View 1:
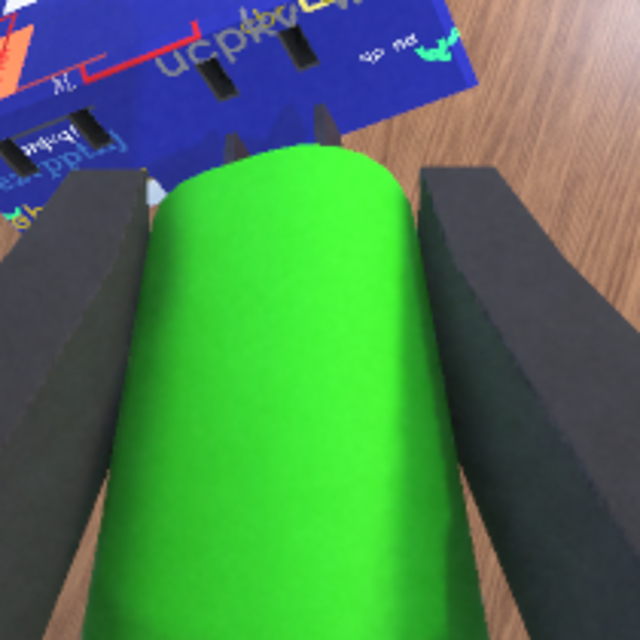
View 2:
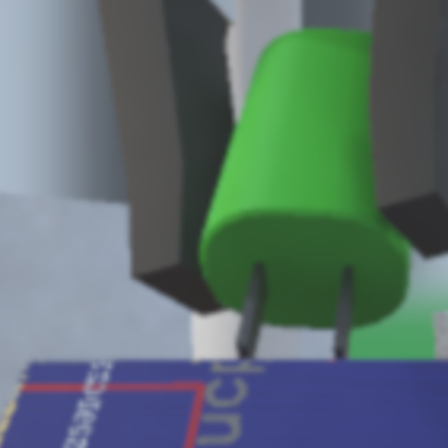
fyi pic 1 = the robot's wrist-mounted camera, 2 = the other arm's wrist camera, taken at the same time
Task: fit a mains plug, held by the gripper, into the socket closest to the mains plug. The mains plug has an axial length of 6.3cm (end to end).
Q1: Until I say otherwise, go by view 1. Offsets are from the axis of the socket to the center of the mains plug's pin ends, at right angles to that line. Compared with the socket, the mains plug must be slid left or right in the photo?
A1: Left

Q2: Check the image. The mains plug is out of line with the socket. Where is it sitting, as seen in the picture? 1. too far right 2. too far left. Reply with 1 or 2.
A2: 1

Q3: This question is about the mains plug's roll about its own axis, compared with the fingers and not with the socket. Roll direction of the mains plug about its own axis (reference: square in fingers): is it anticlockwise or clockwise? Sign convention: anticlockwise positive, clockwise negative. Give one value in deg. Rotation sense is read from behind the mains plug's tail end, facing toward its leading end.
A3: 23

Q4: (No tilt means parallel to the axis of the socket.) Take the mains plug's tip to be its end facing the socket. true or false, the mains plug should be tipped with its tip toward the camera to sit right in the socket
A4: true

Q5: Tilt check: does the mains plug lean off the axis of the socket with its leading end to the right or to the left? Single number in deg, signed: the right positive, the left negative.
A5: 4

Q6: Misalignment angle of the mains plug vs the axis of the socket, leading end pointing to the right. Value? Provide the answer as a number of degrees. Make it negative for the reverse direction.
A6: 4

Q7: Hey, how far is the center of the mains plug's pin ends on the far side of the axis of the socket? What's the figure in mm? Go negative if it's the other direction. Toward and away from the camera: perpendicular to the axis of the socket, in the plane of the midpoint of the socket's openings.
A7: 3.6
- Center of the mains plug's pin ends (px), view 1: (283, 132)
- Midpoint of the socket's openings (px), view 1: (257, 64)
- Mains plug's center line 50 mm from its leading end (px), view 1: (285, 583)
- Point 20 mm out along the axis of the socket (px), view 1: (266, 175)
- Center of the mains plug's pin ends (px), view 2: (290, 363)
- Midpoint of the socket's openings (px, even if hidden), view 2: (291, 404)
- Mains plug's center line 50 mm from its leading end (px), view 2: (330, 131)
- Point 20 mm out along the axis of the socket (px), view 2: (304, 287)
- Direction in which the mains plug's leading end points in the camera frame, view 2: [-0.03, 0.71, -0.70]
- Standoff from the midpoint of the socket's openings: 10.0 mm
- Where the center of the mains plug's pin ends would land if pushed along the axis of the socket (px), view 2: (283, 426)
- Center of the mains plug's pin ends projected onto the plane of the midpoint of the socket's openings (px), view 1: (278, 81)

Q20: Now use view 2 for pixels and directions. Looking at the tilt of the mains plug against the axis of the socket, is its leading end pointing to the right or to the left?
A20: Left
